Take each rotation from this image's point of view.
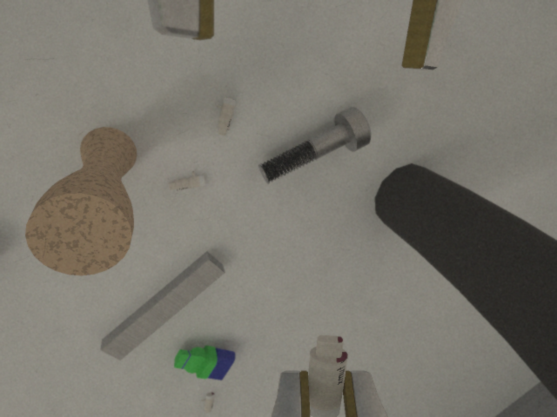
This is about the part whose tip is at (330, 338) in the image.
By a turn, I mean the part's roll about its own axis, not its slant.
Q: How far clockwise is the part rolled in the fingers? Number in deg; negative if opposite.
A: 4
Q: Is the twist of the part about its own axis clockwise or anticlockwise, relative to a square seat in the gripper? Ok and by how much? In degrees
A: Clockwise, 4°
